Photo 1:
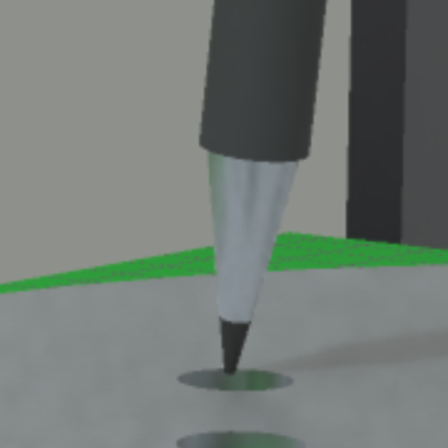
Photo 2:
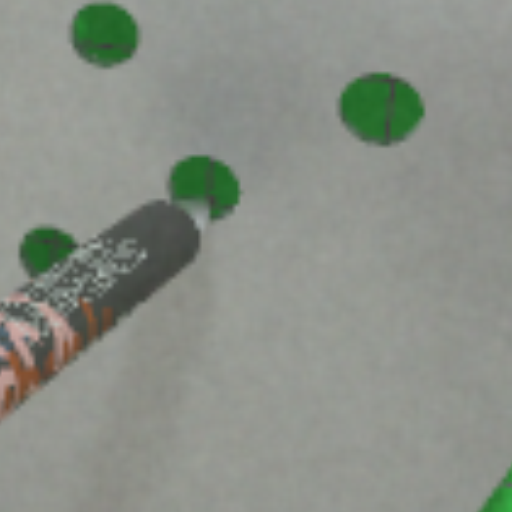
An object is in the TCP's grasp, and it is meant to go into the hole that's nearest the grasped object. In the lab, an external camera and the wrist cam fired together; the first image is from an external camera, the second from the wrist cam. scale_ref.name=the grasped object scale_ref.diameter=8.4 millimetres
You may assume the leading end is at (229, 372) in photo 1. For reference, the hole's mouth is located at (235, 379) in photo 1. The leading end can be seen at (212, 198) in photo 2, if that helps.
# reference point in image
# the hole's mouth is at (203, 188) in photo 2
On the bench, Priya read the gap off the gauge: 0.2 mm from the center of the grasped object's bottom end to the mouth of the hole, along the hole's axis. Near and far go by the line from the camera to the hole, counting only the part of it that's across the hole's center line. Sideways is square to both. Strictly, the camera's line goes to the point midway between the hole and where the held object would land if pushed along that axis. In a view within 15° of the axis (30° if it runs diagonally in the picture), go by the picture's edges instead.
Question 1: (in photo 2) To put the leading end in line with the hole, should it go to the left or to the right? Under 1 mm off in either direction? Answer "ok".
left
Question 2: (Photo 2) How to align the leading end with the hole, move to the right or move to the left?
left
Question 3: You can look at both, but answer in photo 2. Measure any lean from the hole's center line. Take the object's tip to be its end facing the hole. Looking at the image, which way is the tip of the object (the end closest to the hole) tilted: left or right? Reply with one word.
right
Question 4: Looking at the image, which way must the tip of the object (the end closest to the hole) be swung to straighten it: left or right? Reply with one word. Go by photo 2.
left
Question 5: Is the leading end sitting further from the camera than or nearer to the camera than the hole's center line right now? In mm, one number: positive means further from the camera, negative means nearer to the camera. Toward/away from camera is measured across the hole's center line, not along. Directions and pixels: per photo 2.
0.5
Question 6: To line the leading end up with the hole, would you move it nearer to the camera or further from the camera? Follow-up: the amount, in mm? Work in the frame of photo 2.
nearer, 0.5 mm
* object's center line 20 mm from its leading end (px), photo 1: (257, 118)
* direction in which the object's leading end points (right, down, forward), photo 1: [-0.10, 0.98, 0.18]
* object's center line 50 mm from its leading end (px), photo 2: (50, 321)
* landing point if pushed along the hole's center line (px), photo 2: (212, 198)
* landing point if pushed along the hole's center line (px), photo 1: (229, 375)
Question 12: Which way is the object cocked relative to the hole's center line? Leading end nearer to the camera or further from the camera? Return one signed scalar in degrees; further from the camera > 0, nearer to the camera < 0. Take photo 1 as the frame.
7
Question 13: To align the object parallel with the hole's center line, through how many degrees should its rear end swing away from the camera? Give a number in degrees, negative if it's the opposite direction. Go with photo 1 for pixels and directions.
7
